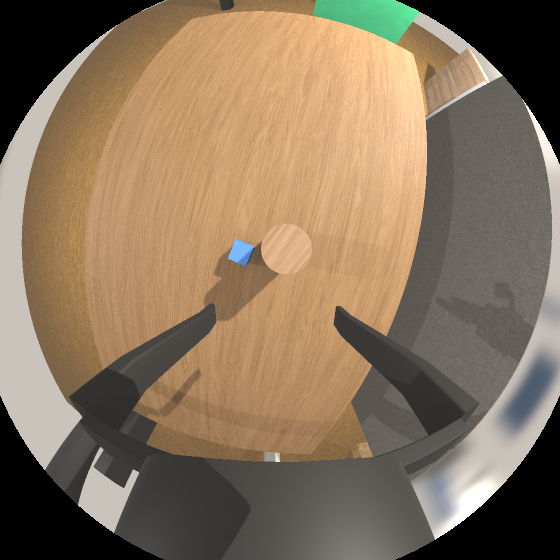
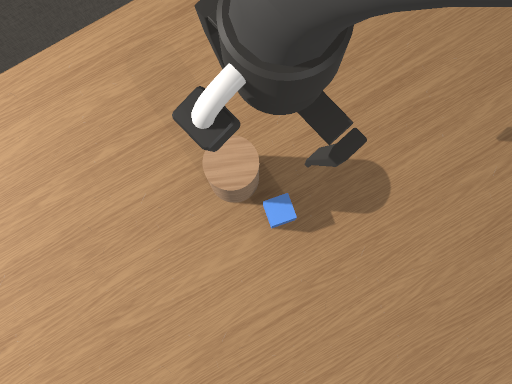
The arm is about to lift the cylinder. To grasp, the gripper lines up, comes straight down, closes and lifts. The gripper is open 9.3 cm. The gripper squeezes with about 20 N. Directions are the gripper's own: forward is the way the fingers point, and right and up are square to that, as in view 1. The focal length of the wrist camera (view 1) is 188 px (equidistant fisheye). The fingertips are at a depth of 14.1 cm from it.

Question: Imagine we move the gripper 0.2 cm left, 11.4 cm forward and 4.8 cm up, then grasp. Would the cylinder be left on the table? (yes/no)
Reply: no
